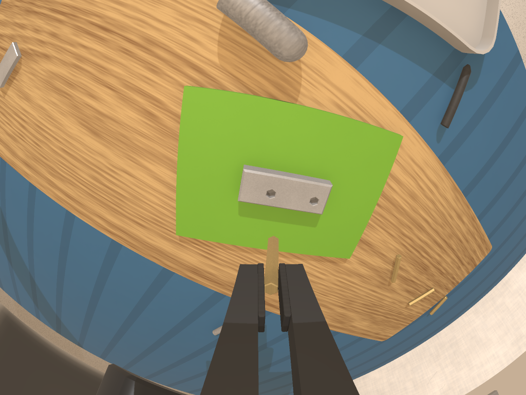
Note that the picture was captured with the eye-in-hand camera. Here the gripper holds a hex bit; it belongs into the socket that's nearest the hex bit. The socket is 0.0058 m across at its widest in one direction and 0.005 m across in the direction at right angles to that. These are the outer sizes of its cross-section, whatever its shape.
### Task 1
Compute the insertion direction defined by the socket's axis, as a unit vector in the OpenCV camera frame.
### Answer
[-0.02, -0.48, 0.88]

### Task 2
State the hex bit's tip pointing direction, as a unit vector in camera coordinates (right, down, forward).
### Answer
[0.06, -0.30, 0.95]

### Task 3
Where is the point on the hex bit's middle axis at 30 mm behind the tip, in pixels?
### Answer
(271, 279)

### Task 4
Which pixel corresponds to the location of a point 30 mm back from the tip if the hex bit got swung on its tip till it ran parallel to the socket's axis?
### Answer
(277, 291)

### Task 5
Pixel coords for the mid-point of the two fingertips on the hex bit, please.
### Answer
(270, 272)

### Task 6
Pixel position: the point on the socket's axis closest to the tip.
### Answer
(275, 234)

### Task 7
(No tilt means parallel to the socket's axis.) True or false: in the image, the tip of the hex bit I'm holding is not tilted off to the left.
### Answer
True

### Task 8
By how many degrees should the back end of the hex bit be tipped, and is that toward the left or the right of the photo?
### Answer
4°, toward the right.

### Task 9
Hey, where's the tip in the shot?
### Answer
(273, 240)

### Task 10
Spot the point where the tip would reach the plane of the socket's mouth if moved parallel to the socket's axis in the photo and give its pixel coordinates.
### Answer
(269, 199)

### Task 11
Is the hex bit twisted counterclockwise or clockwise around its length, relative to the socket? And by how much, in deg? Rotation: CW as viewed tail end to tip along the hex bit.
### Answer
Hard to tell from this view: somewhere between 2° counterclockwise and 31° counterclockwise. I'd look again from closer, or from another side.

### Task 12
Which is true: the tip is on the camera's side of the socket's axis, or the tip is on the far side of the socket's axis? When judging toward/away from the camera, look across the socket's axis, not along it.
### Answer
far side

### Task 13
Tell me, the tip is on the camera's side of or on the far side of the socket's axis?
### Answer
far side

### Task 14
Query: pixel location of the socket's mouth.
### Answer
(271, 194)

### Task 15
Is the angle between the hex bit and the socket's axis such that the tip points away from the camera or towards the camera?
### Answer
away

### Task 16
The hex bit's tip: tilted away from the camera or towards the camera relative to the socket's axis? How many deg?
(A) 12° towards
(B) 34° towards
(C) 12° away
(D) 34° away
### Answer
C

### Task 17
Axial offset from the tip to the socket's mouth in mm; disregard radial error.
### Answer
38.7 mm
